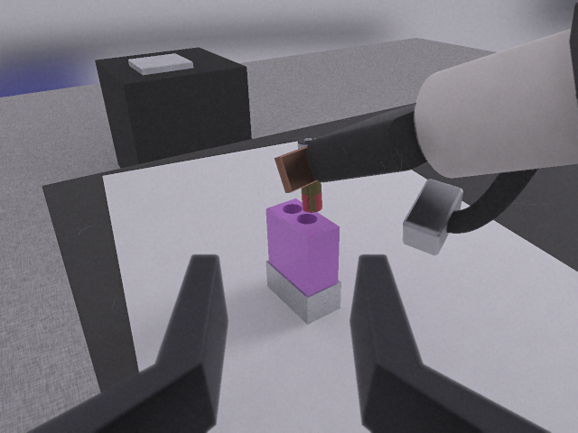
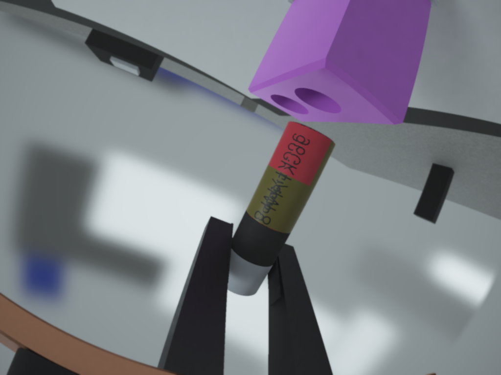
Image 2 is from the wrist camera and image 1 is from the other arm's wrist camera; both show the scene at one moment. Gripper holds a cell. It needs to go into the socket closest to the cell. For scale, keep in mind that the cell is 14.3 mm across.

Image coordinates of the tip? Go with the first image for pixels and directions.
[312, 208]

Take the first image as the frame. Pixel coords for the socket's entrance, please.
[306, 218]

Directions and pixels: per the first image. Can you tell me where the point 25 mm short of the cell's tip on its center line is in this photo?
[310, 175]

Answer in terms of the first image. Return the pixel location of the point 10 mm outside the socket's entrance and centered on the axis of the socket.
[306, 206]

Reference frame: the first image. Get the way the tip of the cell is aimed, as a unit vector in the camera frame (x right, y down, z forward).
[0.08, 0.89, 0.44]

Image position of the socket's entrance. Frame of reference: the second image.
[317, 101]

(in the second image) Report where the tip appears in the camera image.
[312, 132]

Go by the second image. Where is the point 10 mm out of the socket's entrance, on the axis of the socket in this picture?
[305, 130]

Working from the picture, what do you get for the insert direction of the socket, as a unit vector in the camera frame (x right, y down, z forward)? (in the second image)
[0.41, -0.91, -0.09]

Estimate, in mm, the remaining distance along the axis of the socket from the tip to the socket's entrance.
10.9 mm

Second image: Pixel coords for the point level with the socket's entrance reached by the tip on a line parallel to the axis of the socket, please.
[326, 98]

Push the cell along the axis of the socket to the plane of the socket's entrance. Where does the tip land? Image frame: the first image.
[312, 221]

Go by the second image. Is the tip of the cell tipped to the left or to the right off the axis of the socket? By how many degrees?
right, 2°

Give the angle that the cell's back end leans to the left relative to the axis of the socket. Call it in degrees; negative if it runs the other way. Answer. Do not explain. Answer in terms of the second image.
2

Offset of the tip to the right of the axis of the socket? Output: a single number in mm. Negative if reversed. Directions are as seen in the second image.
2.1

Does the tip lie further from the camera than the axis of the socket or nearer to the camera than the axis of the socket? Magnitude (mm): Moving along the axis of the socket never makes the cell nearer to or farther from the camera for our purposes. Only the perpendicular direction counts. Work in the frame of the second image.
nearer, 5.5 mm

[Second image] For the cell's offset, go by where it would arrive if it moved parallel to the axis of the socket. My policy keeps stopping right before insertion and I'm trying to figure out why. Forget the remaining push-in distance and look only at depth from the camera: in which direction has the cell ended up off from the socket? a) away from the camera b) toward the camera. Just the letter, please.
b

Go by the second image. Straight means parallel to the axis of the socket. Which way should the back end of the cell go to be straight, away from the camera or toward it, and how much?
Toward the camera, 4 degrees.

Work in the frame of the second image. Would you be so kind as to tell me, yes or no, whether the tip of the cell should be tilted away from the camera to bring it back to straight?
Yes
